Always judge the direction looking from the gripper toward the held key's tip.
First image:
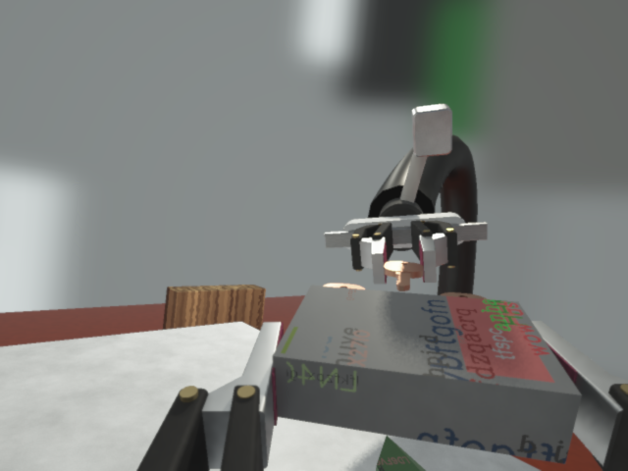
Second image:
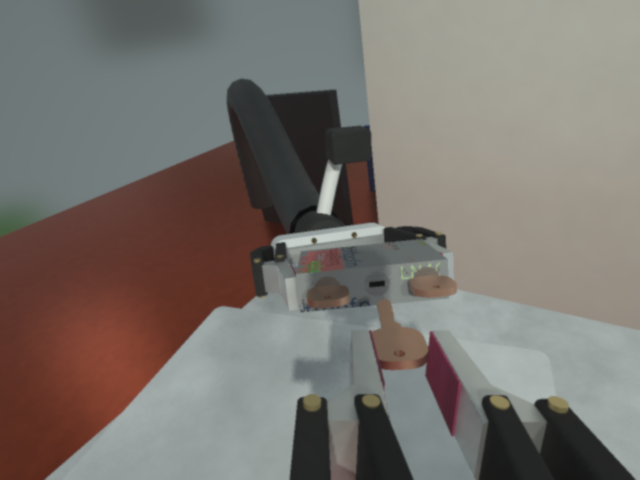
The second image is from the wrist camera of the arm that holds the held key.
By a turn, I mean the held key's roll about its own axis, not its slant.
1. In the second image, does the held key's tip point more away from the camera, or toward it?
Away
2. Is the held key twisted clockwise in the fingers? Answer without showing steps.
No
